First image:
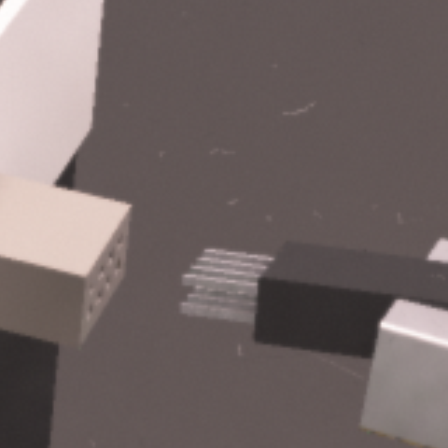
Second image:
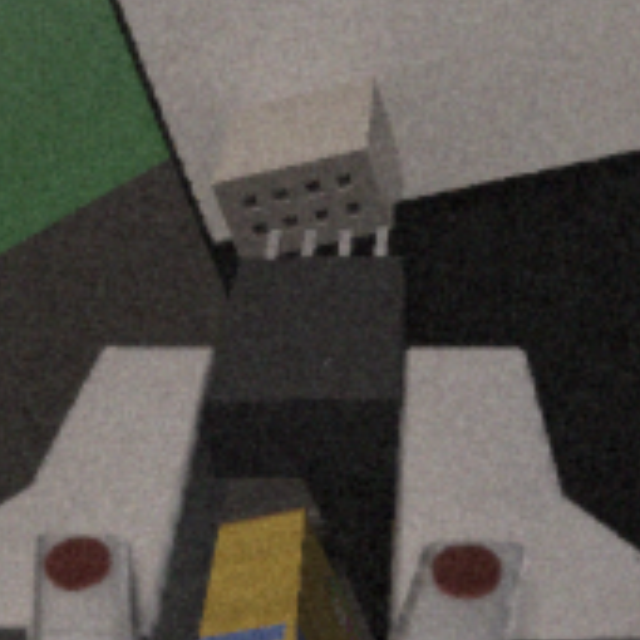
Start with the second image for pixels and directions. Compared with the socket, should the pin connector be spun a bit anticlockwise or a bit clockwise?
anticlockwise
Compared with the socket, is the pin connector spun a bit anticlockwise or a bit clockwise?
clockwise
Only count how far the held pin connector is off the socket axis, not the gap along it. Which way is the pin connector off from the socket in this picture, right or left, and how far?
Right, 3.6 mm
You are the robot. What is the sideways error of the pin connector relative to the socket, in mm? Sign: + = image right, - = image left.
+3.6 mm
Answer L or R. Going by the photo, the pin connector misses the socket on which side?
R
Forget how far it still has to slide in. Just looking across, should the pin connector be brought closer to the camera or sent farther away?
farther away
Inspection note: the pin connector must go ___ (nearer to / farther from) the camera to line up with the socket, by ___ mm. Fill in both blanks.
Farther from, 1.5 mm
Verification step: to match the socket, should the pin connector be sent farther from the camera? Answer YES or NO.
YES
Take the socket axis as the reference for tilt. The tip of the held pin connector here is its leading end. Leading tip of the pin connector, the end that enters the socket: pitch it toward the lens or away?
Toward the lens
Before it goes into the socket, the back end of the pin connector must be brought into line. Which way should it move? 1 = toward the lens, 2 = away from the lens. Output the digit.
2
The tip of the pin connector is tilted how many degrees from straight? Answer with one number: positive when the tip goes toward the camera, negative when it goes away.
-6°
